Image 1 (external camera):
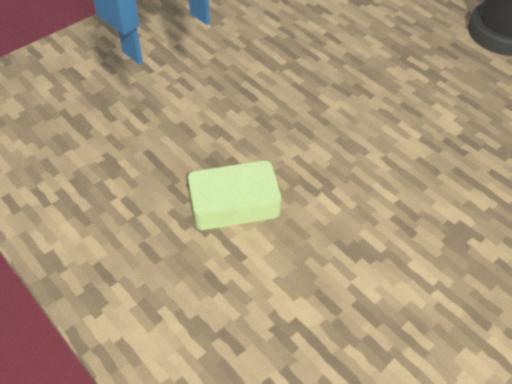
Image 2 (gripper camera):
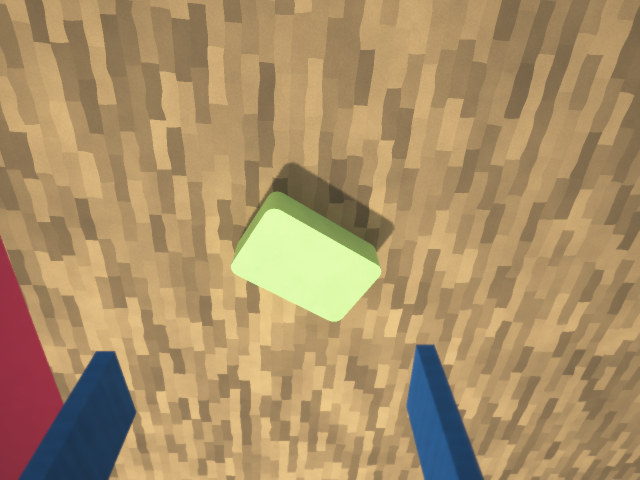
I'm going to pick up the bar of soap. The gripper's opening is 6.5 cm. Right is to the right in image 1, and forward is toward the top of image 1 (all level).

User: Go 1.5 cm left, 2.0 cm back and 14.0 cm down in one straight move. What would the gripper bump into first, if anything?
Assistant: Nothing
